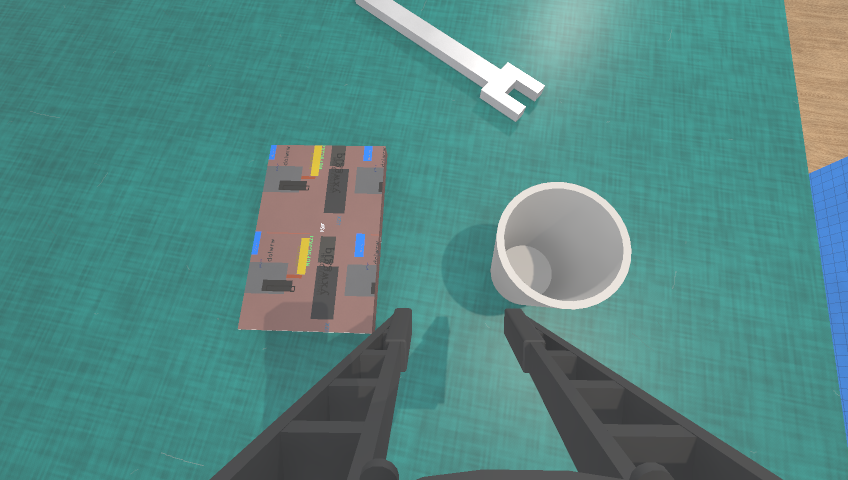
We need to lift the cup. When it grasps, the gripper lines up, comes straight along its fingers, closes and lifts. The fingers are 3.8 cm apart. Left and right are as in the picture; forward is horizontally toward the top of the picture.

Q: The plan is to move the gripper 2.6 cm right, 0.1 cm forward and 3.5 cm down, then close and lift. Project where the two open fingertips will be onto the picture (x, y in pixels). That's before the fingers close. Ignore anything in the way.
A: (466, 322) and (540, 322)

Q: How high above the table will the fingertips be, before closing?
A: 4.6 cm

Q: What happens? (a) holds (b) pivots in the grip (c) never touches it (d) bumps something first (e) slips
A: c

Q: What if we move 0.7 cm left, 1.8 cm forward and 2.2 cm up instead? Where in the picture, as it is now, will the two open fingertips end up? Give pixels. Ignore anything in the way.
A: (389, 268) and (492, 267)

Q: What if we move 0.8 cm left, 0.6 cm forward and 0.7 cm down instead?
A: (394, 308) and (481, 308)
